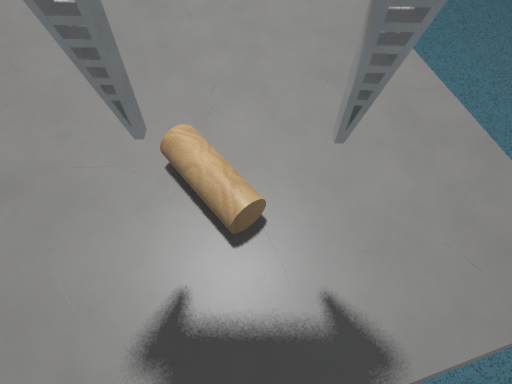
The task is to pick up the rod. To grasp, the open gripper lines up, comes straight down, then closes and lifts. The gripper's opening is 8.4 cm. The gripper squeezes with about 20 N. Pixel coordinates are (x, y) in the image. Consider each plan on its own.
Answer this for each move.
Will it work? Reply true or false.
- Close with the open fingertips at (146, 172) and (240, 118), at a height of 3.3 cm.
false
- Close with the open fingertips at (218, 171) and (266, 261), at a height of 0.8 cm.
false
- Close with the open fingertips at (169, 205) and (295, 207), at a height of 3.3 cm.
false
